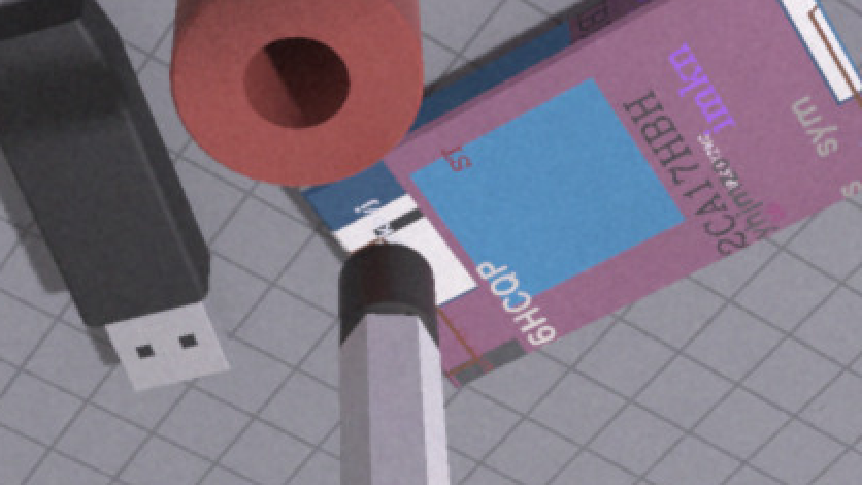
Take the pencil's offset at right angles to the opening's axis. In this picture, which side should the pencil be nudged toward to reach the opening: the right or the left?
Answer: It should be nudged toward the left.
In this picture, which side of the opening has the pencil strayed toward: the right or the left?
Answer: It has strayed toward the right.
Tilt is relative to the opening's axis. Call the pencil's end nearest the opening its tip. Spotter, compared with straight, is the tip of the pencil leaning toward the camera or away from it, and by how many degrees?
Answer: Away from the camera, 2°
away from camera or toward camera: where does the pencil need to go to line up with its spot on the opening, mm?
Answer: toward camera, 18 mm
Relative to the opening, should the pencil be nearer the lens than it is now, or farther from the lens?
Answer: Nearer
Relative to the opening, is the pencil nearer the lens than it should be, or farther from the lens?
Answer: Farther
